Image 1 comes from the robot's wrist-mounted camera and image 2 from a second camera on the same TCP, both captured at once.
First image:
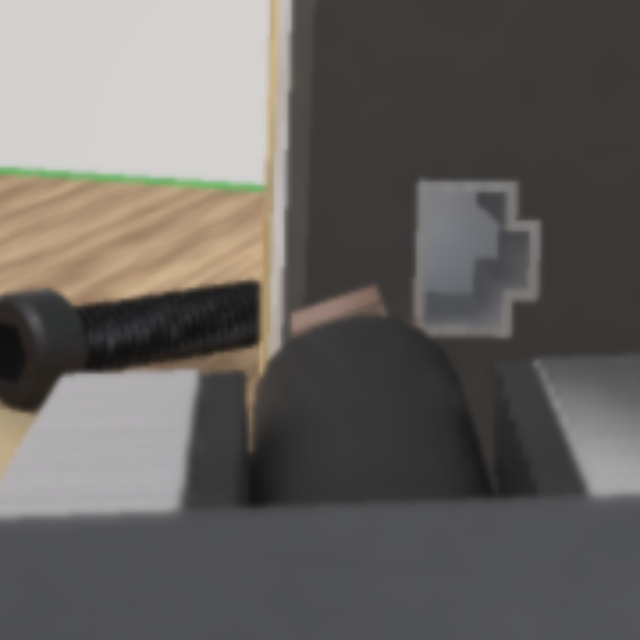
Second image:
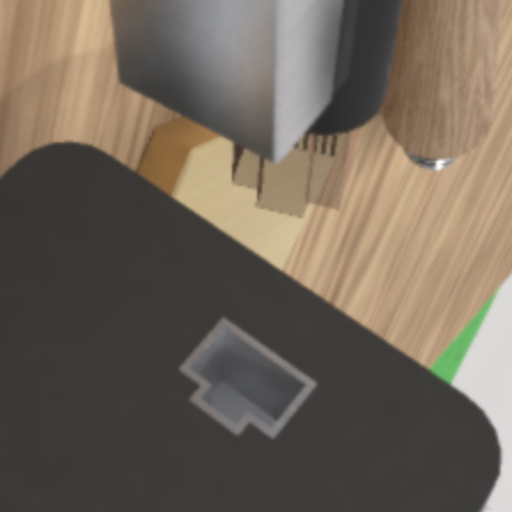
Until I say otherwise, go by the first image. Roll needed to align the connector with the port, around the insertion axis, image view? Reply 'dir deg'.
cw 21
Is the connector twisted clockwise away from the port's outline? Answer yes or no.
No
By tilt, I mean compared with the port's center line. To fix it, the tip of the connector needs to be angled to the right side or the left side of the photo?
It needs to be angled to the left side.
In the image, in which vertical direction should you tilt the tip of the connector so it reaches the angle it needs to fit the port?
Down
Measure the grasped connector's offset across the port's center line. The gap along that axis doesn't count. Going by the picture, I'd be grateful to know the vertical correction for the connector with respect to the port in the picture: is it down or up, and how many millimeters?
Up, 3.7 mm
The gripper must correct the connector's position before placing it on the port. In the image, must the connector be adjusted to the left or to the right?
To the right
